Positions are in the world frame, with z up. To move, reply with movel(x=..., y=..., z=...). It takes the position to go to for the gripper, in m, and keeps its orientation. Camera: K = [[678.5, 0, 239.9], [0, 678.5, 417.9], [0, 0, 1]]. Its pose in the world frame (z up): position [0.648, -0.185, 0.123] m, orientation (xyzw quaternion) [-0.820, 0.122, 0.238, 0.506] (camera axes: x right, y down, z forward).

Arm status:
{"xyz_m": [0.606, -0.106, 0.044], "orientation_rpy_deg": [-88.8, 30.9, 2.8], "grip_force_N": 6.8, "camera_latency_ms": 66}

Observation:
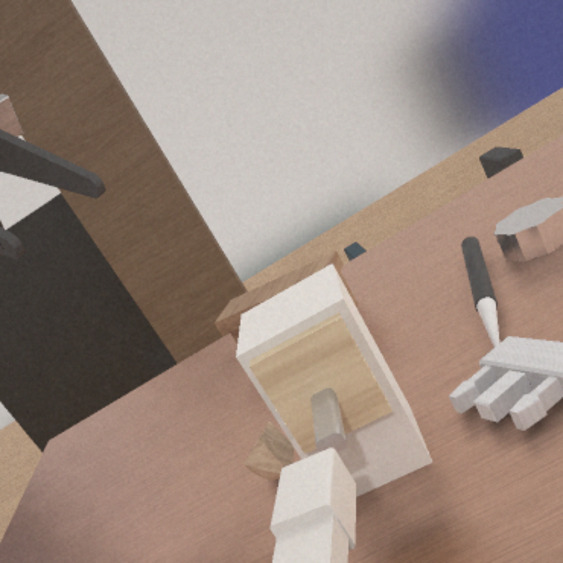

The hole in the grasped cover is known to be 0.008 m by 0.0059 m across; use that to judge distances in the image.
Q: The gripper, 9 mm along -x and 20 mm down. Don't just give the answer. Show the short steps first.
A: Now at [0.606, -0.106, 0.044]
Move by [-0.009, 0.000, -0.020]
x: 0.606 - 0.009 = 0.597
y: -0.106 + 0.000 = -0.106
z: 0.044 - 0.020 = 0.024
=> movel(x=0.597, y=-0.106, z=0.024)
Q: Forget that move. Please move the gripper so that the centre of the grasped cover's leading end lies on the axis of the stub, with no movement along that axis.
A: movel(x=0.610, y=-0.106, z=0.044)
